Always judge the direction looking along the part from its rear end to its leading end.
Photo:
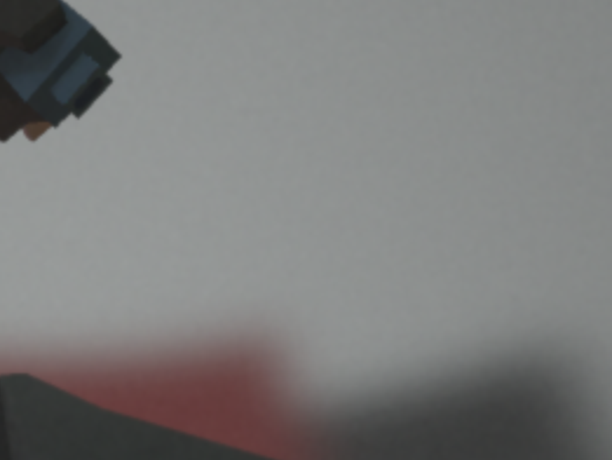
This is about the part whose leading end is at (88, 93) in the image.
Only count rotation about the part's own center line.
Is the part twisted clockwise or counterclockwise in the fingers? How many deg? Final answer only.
17° clockwise

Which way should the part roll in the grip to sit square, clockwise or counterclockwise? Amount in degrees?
17° counterclockwise
